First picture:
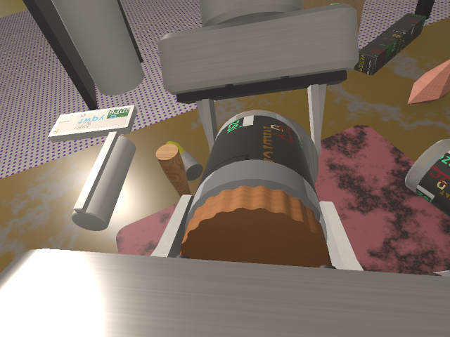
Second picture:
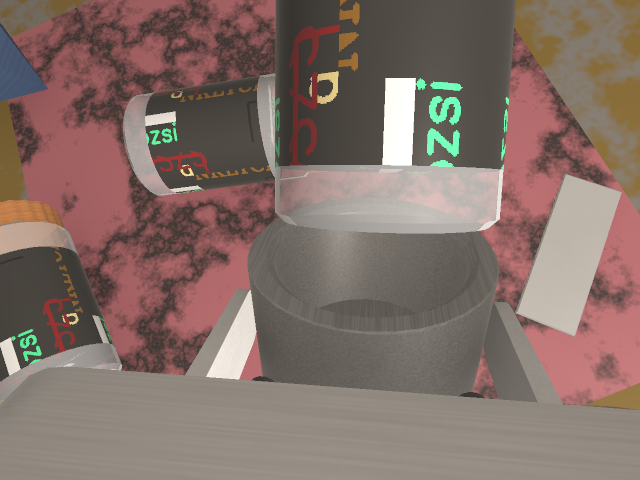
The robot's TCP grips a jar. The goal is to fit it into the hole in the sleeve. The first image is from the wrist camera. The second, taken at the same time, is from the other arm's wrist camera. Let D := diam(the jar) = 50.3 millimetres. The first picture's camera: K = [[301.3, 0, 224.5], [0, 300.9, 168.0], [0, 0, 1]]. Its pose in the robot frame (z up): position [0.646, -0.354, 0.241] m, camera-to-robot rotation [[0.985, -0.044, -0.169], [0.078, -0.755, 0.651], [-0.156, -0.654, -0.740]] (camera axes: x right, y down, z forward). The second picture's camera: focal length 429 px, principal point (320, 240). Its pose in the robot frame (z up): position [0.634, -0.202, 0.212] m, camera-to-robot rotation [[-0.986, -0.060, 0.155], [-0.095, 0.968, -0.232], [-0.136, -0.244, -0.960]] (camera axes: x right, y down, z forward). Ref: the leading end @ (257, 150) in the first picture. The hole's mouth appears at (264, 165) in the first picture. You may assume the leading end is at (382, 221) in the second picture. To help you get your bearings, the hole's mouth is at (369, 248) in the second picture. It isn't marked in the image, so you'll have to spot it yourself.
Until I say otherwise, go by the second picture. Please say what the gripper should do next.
Swing the jar's rear end 23 degrees toward the viewer, pivoting on its leading end. Move the jar 3 mm to the left and 10 mm away from the viewer. Then slide it straight in.
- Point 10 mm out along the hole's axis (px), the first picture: (263, 166)
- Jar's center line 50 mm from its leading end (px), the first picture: (255, 197)
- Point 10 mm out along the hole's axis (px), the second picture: (370, 215)
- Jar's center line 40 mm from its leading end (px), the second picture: (389, 41)
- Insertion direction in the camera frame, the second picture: [0.03, 0.86, 0.51]
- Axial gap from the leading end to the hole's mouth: 14 mm
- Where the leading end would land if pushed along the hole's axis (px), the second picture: (380, 269)
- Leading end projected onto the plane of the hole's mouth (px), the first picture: (258, 150)
